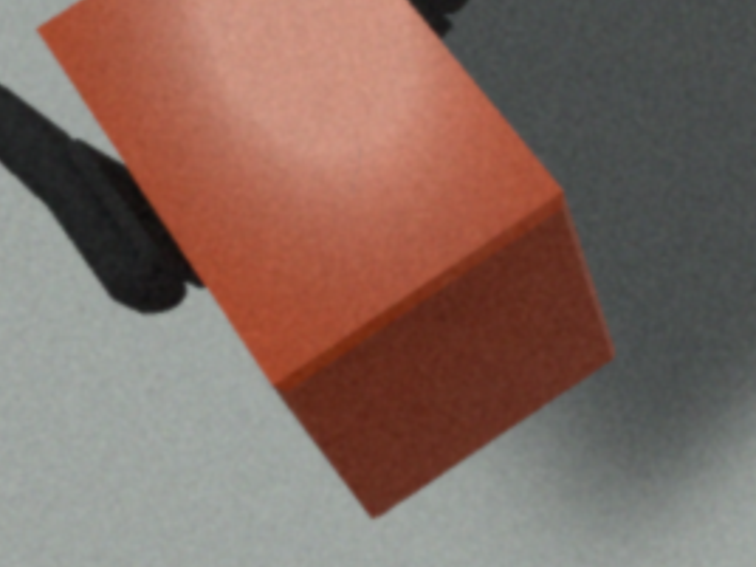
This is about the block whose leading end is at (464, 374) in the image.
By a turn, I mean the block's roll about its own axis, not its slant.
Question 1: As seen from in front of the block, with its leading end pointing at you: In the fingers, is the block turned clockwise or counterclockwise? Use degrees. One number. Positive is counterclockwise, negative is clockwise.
-17
